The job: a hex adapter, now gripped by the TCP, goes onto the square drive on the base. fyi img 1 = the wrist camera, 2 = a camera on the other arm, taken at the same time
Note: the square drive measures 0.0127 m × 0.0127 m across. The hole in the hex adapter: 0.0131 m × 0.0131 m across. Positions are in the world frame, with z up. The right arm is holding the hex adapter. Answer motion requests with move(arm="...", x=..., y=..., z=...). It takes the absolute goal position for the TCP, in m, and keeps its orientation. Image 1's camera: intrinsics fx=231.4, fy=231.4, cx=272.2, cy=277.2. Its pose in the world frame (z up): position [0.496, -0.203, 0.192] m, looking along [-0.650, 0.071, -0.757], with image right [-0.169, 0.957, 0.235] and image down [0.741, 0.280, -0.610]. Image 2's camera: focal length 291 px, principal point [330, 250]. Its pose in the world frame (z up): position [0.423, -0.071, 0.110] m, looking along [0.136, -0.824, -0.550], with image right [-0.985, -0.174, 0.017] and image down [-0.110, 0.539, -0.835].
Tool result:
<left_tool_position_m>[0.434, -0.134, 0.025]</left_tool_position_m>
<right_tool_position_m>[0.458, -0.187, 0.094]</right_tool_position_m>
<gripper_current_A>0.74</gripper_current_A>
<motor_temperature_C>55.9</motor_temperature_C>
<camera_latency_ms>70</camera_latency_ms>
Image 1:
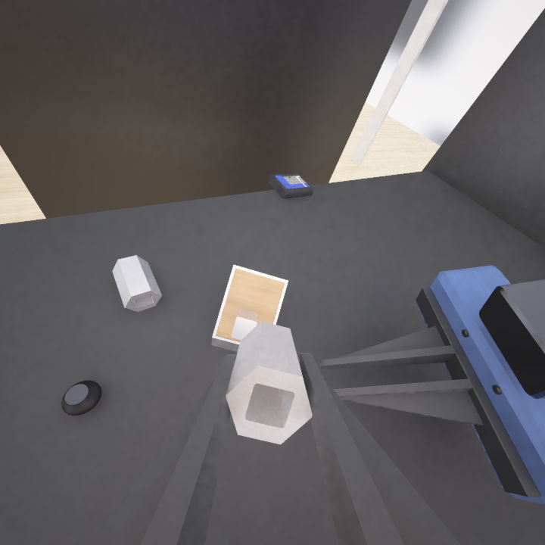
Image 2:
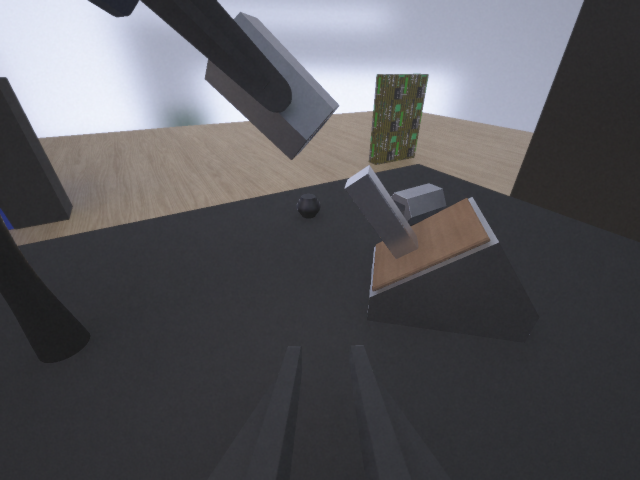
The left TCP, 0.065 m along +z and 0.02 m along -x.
move(arm="left", x=0.414, y=-0.134, z=0.090)
